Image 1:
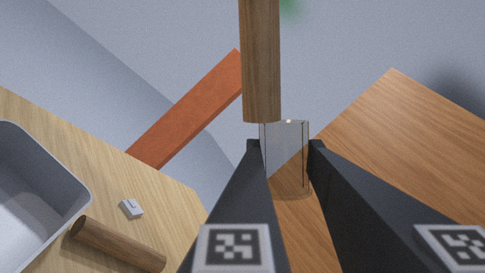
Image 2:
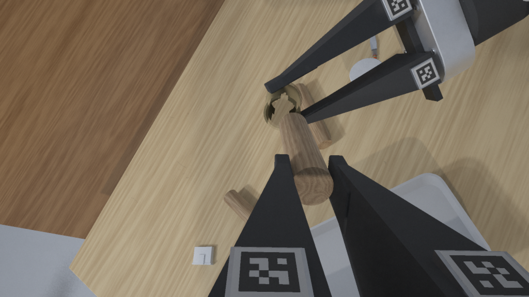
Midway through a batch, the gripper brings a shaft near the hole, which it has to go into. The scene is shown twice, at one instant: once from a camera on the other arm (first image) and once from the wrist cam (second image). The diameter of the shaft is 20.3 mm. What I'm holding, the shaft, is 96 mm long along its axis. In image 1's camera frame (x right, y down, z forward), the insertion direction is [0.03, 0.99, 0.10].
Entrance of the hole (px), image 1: (283, 121)
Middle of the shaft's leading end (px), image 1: (261, 119)
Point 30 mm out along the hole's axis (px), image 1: (282, 64)
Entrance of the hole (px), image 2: (282, 113)
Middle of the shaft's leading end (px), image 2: (293, 126)
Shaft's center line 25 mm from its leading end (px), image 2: (296, 137)
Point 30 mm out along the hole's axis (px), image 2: (280, 127)
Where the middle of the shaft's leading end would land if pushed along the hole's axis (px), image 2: (293, 125)
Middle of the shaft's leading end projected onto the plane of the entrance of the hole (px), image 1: (261, 122)
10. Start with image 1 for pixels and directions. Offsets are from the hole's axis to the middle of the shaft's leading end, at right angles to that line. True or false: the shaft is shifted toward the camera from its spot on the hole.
True
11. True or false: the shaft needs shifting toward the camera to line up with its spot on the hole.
False
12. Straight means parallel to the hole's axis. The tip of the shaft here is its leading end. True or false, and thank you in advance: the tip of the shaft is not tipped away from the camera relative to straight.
False
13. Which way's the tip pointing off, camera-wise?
Away from the camera.
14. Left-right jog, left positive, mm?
-11.4 mm
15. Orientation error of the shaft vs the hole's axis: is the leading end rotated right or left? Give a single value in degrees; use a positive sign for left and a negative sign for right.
0
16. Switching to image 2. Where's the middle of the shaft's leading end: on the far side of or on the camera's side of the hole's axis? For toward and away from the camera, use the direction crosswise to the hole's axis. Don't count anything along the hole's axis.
Far side
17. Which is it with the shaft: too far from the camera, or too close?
Too far from the camera, 8.5 mm.
